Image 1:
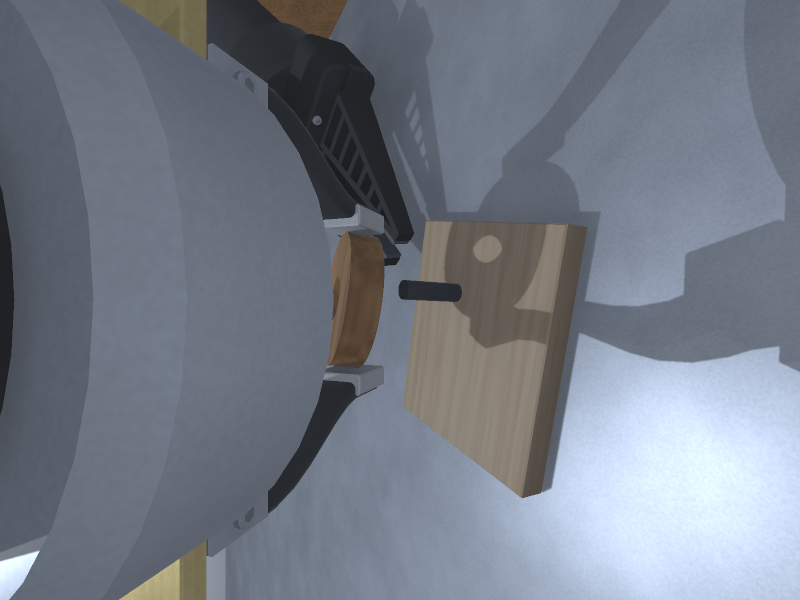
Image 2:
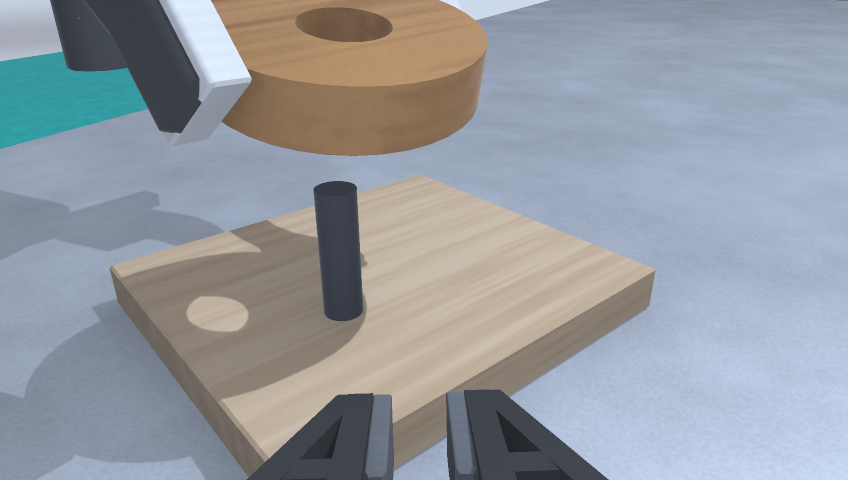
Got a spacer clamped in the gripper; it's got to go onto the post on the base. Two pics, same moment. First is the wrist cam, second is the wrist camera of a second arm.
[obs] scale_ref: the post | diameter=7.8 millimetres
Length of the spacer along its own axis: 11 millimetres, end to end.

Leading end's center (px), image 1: [365, 302]
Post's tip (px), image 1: [403, 289]
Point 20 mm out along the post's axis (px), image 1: [356, 287]
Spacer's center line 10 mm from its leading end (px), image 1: [338, 298]
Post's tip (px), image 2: [335, 188]
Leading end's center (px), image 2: [343, 86]
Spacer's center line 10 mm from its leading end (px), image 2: [344, 30]
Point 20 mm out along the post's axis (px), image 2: [327, 77]
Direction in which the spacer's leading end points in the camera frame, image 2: [-0.10, 0.79, 0.61]
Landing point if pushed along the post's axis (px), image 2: [348, 177]
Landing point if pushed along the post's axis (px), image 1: [405, 303]

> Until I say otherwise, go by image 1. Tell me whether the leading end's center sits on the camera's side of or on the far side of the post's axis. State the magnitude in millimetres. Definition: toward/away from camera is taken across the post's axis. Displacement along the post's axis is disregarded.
Camera's side, 2.3 mm

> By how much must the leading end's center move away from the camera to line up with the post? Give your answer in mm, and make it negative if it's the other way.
2.3

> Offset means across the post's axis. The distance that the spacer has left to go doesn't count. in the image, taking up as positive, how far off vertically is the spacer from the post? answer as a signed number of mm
-5.4 mm

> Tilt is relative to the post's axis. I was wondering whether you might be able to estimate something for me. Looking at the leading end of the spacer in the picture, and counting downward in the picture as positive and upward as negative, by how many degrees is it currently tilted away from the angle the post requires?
+5°

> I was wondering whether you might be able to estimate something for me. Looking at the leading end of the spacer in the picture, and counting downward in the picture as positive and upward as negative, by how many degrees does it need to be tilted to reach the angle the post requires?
-5°

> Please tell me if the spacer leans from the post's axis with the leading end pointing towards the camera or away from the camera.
Towards
